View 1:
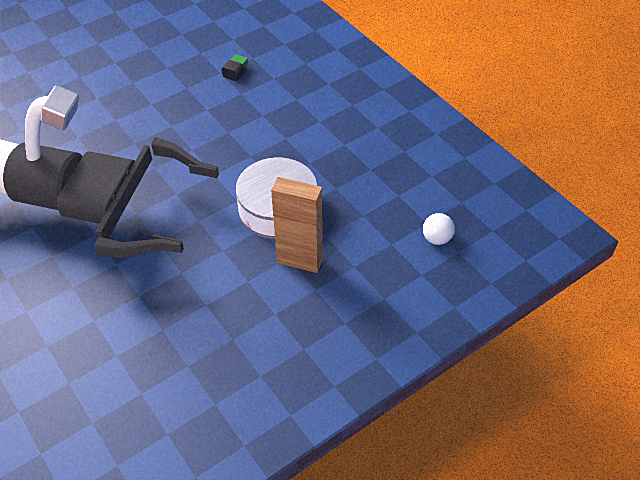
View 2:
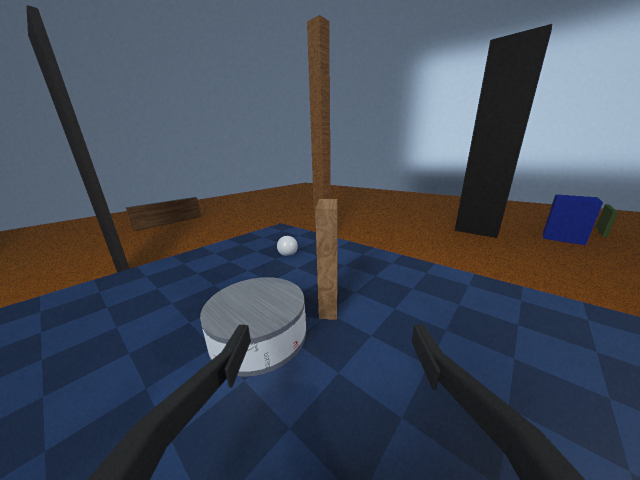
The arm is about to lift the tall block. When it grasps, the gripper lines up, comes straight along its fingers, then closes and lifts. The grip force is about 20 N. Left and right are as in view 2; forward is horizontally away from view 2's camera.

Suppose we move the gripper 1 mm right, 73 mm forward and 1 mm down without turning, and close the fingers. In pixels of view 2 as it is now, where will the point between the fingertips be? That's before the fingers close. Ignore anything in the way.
(327, 273)

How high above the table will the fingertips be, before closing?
55 mm

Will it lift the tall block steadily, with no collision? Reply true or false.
false

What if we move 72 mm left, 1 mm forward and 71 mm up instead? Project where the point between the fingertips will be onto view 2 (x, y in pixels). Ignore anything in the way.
(180, 217)

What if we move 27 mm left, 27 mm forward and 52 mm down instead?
(293, 361)

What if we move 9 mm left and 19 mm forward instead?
(314, 312)

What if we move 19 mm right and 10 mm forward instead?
(360, 320)
